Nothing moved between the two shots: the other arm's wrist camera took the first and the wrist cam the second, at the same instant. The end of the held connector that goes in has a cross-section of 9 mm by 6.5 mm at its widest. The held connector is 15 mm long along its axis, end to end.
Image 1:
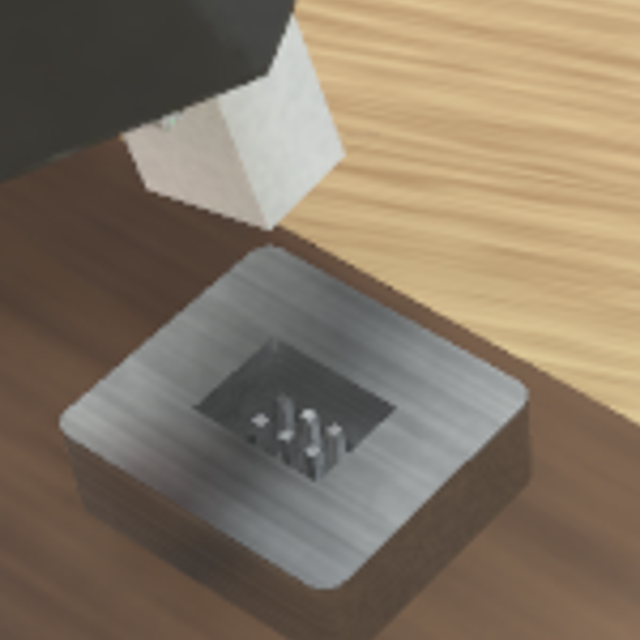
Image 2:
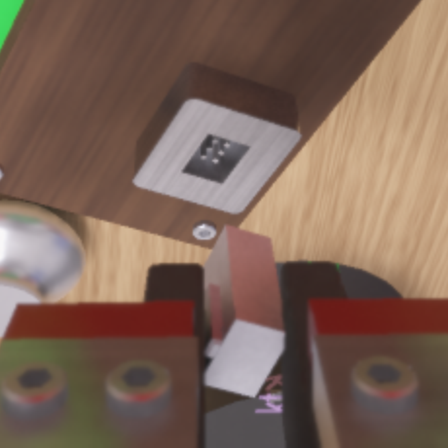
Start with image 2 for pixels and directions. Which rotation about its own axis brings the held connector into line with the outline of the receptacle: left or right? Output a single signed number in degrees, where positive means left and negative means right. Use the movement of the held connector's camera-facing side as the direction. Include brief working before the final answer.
Across its tip, its midline runs from (212, 247) to (256, 260)
Matched to the receptacle, that would run from (212, 247) to (256, 261)
So it's rolled about 2° left
Answer: -2

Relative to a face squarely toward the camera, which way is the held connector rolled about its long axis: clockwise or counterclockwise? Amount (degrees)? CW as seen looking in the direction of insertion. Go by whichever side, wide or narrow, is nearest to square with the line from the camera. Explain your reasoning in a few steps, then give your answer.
Across its tip, its midline runs from (212, 247) to (256, 260)
Square to the camera, that would run from (210, 257) to (258, 251)
So it's rolled about 28° clockwise
Answer: clockwise, 28°

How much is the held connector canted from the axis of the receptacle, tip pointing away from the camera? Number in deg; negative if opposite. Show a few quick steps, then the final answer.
If it were straight, the held connector would be seen about 58° from end-on
It's seen about 46° from end-on
Its rear end leans 58 - 46 = 12° closer to the camera, so its tip points farther from the camera
Answer: +12

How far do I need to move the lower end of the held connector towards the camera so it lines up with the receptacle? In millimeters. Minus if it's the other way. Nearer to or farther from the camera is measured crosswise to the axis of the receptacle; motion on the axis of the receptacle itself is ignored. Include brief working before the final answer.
Image 2: tip at (234, 254), receptacle at (215, 159)
Image 1: tip at (247, 176), receptacle at (295, 408)
Let g be the gap along the axis, d the offset away from image 2's camera, and s the offset to the right in image 2
s ≈ 2.2 mm
In image 2 it looks 11.9 mm out along the axis: 0.79 g + 0.62 d - 0.01 s = 11.9
In image 1 it looks -0.5 mm across the axis (right is positive): 0.94 d + 0.35 s = -0.5
Solving: g = 16.2 mm, d = -1.4 mm
Answer: -1.4

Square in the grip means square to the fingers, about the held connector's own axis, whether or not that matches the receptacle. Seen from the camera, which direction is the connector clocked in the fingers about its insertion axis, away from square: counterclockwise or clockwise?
clockwise
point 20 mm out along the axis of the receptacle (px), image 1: (253, 155)
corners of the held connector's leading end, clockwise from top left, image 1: (149, 193), (225, 121), (346, 159), (271, 234)
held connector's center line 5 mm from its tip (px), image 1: (218, 103)
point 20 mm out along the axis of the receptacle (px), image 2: (219, 288)
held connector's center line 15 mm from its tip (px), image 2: (245, 356)
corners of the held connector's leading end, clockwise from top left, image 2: (225, 222), (270, 235), (243, 284), (198, 272)
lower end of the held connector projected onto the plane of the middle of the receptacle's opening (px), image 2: (229, 152)
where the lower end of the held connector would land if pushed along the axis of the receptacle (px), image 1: (280, 378)
